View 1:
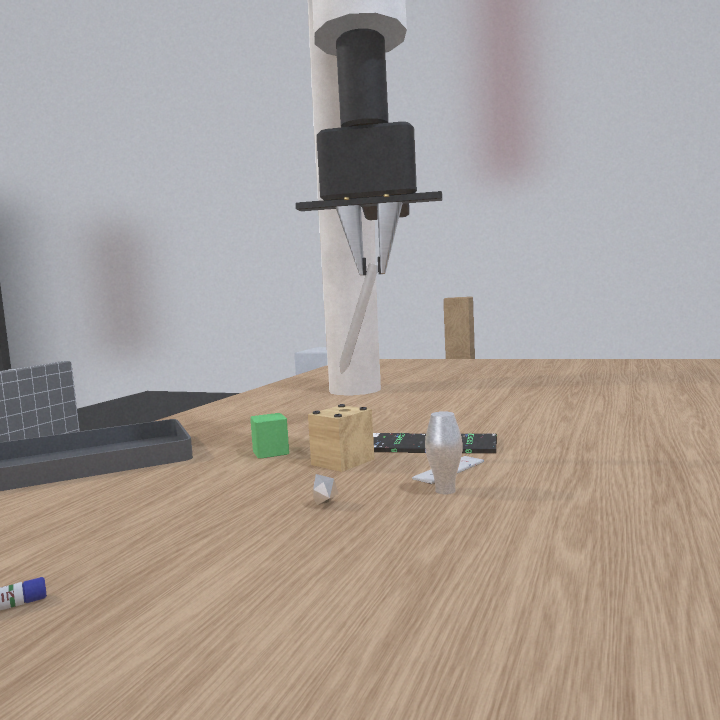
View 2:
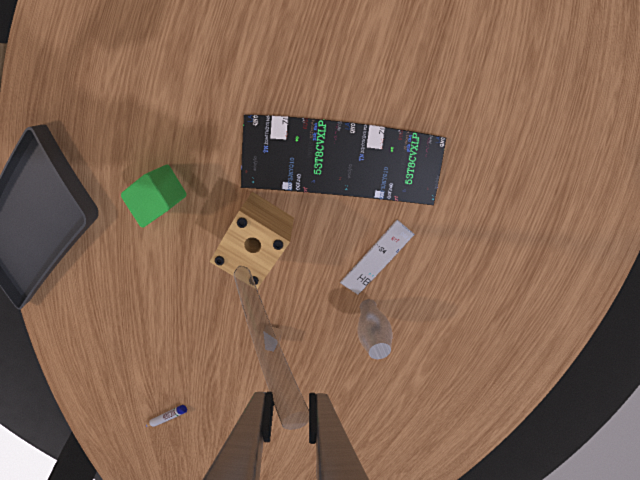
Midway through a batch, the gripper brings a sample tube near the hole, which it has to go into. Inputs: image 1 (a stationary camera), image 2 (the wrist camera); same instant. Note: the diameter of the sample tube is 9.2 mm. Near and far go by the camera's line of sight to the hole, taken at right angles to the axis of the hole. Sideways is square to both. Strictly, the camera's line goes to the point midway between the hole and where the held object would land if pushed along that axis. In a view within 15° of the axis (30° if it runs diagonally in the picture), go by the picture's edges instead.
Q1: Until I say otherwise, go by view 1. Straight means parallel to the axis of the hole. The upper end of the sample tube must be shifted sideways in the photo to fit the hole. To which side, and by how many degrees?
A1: Left, 20°

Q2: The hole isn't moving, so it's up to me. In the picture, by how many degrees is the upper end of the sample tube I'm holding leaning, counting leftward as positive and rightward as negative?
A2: -20°

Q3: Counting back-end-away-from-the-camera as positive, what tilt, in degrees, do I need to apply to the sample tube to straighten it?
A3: 4 degrees

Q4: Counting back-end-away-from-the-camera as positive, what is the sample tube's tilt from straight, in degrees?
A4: -4 degrees

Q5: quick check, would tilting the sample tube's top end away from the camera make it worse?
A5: no

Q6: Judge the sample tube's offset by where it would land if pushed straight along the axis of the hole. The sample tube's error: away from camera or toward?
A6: Away from the camera.

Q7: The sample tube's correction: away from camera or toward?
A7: Toward the camera.

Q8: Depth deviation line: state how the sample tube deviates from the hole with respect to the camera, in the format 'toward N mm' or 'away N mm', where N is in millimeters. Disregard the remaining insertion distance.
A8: away 2 mm
